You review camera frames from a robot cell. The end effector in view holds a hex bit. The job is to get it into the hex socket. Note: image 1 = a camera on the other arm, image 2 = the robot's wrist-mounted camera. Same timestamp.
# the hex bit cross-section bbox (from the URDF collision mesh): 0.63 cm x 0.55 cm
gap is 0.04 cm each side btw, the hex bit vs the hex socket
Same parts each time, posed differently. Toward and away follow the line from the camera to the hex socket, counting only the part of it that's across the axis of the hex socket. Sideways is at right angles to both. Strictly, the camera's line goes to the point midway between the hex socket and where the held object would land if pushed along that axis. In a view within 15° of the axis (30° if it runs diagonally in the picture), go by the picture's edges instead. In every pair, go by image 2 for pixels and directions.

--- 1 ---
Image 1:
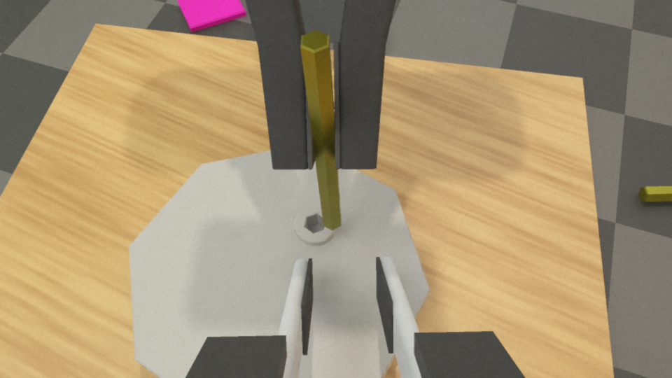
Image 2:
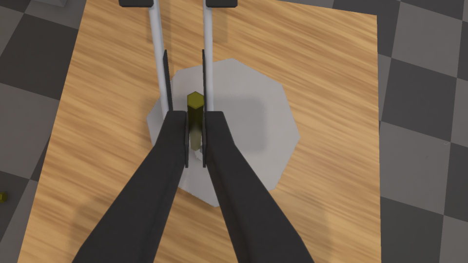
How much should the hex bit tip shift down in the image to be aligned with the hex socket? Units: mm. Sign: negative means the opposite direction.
+1

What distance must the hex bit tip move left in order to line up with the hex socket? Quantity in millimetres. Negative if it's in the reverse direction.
-6

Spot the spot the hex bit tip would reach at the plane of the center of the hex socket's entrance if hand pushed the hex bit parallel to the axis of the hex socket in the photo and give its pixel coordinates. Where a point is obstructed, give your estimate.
(195, 147)

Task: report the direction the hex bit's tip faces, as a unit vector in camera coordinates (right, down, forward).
[-0.12, 0.23, 0.97]

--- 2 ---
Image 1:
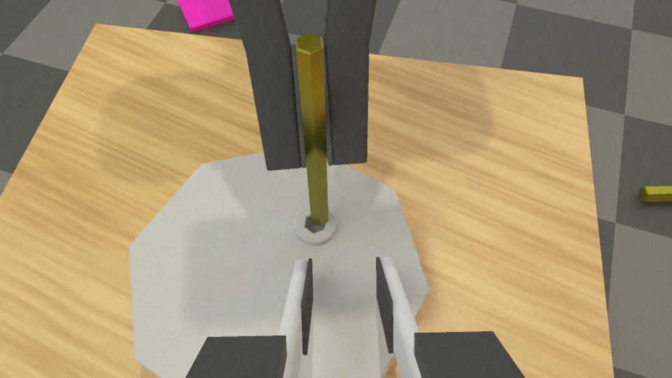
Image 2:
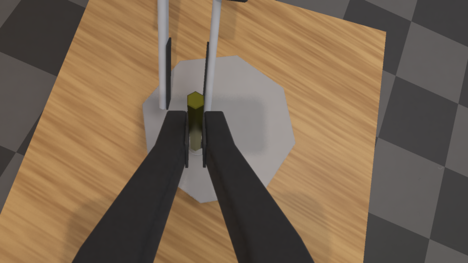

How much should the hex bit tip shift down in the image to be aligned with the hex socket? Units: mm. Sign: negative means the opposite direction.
-2

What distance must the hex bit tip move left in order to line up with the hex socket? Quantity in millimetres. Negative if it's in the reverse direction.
-1

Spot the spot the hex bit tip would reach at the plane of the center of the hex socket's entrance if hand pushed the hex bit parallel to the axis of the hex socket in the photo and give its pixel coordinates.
(195, 146)

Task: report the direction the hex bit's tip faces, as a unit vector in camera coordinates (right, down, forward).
[-0.12, 0.23, 0.97]

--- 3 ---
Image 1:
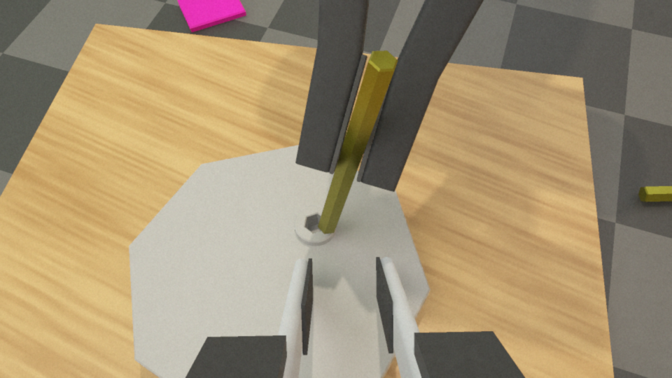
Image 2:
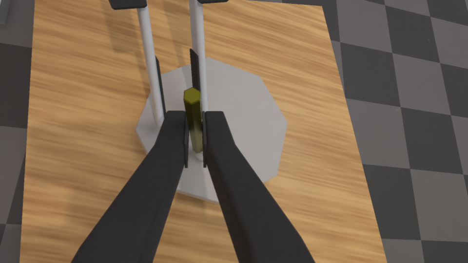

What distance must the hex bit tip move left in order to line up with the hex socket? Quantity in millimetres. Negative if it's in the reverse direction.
-4

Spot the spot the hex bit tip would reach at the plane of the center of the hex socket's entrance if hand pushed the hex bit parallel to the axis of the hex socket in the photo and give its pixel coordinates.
(197, 148)

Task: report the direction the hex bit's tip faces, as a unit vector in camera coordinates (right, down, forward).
[-0.09, 0.27, 0.96]

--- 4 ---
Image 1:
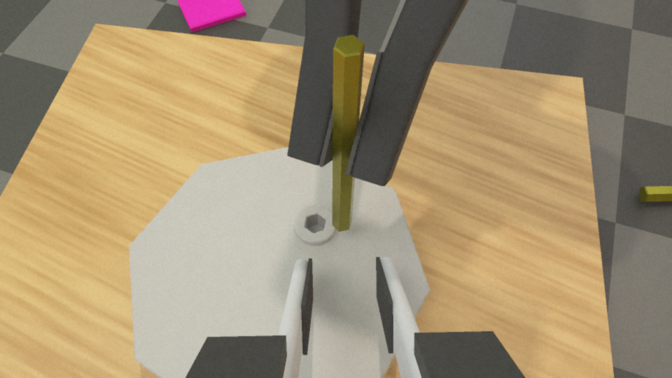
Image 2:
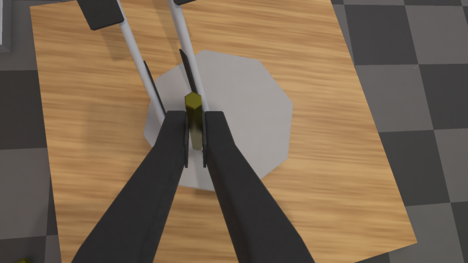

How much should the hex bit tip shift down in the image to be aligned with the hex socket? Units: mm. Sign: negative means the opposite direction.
-2

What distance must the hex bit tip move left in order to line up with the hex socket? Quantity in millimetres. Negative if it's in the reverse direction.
-8

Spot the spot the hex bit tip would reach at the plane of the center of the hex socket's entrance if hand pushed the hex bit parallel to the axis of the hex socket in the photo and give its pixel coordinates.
(197, 146)

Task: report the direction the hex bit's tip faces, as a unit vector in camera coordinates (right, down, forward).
[-0.10, 0.23, 0.97]

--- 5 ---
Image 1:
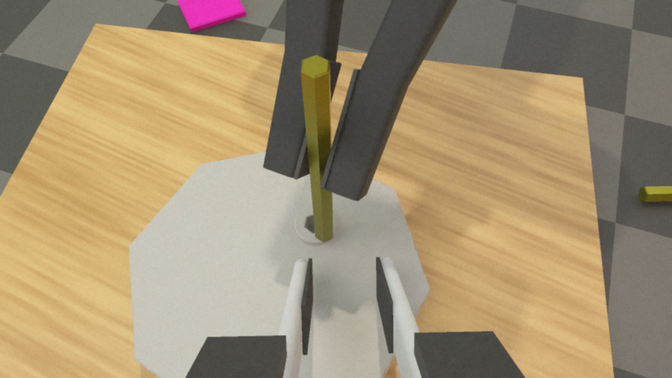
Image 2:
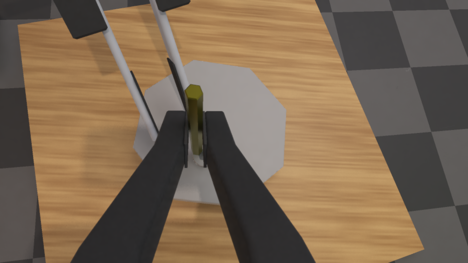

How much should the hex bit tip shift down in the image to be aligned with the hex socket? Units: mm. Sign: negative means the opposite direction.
+2

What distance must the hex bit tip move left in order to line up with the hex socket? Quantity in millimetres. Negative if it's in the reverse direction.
-4

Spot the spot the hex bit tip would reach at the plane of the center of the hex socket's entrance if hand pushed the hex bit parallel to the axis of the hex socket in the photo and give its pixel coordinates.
(196, 150)

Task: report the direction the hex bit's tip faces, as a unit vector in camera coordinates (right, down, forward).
[-0.10, 0.30, 0.95]
